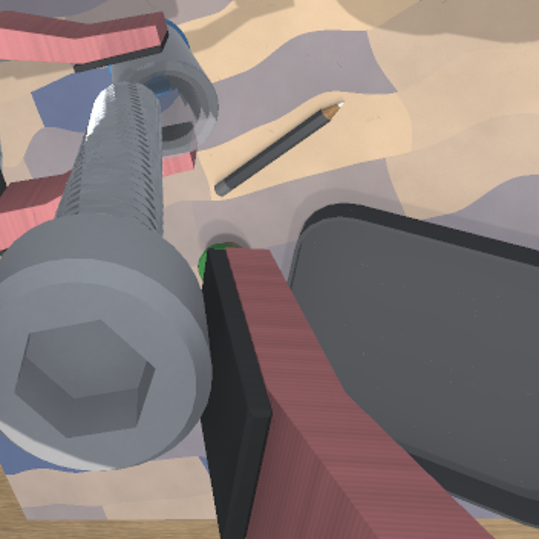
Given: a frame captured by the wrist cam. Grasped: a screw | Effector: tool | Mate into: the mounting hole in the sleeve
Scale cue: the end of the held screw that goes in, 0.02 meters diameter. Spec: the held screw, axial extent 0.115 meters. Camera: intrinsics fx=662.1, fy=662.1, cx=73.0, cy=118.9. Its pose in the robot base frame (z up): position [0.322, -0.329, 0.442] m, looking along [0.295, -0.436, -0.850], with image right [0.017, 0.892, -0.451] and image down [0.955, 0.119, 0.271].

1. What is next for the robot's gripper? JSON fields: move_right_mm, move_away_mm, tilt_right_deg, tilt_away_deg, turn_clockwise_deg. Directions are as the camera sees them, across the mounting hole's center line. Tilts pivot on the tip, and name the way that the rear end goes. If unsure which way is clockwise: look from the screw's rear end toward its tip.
{"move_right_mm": 11.2, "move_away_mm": 3.5, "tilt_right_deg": 5, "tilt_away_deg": 2, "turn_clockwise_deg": 0}
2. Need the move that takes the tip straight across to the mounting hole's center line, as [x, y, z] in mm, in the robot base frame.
[0.7, 10.6, -4.9]
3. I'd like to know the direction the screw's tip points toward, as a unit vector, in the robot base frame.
[0.00, -0.34, -0.94]
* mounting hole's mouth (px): [166, 110]
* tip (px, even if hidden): [127, 113]
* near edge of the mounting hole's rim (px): [159, 78]
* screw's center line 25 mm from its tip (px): [122, 141]
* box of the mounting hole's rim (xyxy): [132, 77, 201, 143]
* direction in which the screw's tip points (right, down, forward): [0.12, -0.29, 0.95]
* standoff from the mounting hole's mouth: 4.1 mm
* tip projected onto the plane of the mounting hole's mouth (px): [126, 108]
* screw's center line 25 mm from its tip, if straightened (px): [131, 142]
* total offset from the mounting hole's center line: 11.7 mm
